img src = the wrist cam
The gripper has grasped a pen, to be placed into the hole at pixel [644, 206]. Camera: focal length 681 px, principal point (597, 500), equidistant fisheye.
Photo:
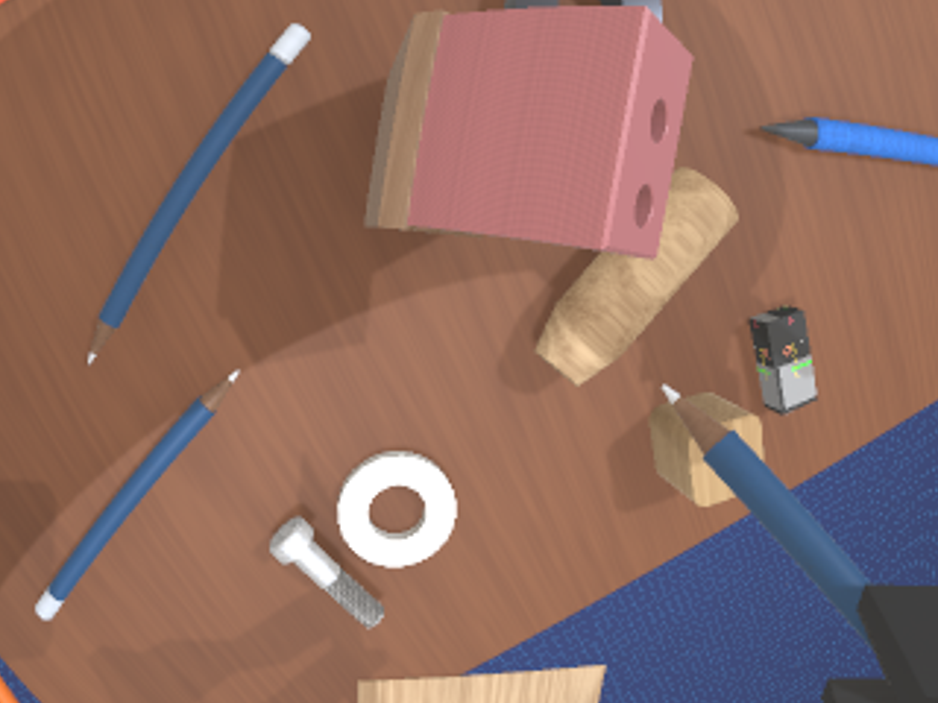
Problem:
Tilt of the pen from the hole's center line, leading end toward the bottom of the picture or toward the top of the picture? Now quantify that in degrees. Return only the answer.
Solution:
32 deg up
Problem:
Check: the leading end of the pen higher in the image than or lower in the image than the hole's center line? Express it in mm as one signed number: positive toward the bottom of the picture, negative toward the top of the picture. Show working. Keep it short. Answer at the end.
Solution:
Leading end at (663, 386), hole at (644, 206)
Gap along the axis ≈ 11.5 mm
Pushed straight in, it lands at (606, 371)
Its miss has a component of 170.4 px toward the bottom of the picture
Scale that way ≈ 5.26 px/mm
Offset = 170.4 / 5.26 = 32.4 mm
Final answer: 32.4
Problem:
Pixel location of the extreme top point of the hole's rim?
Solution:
(648, 185)
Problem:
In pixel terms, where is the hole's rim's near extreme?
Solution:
(636, 202)
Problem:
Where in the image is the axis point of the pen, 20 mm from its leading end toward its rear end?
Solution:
(738, 466)
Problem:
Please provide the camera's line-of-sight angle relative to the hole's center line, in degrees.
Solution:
68
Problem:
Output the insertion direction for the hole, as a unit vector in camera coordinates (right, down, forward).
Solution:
[-0.89, -0.29, 0.35]
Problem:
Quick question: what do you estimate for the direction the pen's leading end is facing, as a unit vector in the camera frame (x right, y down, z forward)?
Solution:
[-0.66, -0.74, 0.13]
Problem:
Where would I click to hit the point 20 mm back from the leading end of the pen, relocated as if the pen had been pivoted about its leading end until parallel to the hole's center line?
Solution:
(768, 414)
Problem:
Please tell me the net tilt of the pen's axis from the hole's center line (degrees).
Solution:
32
